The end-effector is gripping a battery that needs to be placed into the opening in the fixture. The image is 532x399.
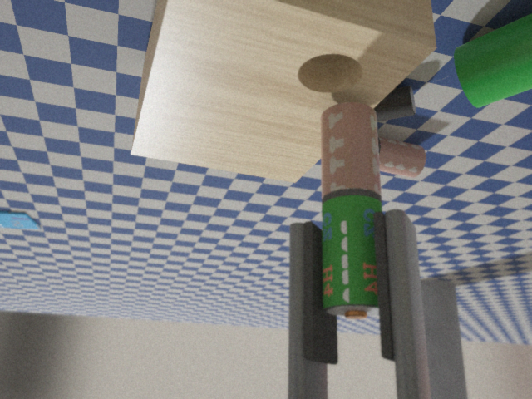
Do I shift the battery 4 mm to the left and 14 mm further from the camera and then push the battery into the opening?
No. That move goes the wrong way. Move the battery 4 mm to the left and 14 mm nearer to the camera. Then push it straight in.
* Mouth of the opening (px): (329, 74)
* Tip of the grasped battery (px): (348, 116)
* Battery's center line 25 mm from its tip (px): (351, 206)
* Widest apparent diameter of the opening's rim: 65 px
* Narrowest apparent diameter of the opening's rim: 39 px
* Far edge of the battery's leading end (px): (348, 129)
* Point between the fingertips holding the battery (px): (352, 226)
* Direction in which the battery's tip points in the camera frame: [0.02, -0.93, 0.37]
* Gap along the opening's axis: 4 mm
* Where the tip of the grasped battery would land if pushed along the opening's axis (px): (347, 104)
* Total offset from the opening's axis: 14 mm
